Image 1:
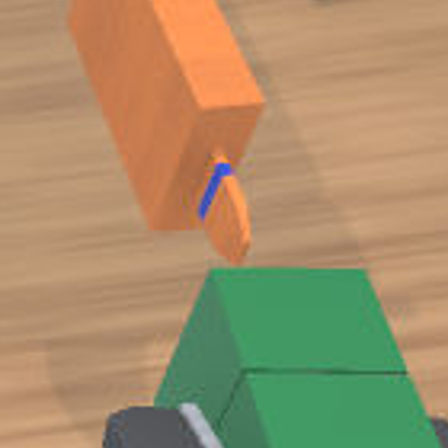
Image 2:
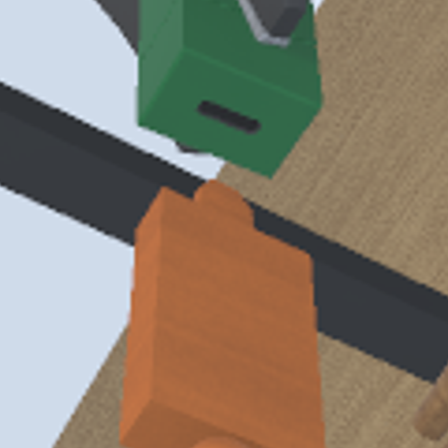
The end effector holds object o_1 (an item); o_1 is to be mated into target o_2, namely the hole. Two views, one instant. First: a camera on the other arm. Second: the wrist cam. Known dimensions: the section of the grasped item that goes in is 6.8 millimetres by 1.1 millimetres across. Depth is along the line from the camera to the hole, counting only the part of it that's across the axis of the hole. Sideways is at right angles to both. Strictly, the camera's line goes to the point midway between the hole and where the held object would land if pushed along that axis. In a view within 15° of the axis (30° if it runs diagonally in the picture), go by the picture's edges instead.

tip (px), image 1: (242, 253)
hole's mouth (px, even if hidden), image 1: (251, 335)
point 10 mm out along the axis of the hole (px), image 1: (224, 256)
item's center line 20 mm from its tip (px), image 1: (176, 106)
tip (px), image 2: (224, 186)
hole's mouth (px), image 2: (229, 117)
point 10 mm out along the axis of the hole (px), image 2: (230, 173)
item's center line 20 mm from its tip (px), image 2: (224, 294)
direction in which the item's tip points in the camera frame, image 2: [0.00, -0.62, 0.78]
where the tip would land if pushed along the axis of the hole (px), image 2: (222, 128)
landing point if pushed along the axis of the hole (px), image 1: (271, 335)

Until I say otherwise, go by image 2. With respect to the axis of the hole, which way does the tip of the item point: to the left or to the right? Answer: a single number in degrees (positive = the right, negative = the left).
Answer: +0.8

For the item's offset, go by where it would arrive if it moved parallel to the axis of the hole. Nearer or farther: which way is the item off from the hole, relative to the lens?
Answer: Farther

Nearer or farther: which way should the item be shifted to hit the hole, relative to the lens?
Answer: Nearer

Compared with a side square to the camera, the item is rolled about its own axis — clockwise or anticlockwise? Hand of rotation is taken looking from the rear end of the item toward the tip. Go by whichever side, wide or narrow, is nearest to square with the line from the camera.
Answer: clockwise

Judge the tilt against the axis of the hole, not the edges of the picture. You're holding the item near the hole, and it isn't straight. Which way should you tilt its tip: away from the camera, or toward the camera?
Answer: toward

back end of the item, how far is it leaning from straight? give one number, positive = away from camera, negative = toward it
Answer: -7.6°

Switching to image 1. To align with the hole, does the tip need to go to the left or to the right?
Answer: left

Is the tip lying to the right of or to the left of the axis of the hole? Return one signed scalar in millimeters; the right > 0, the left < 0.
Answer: +1.5
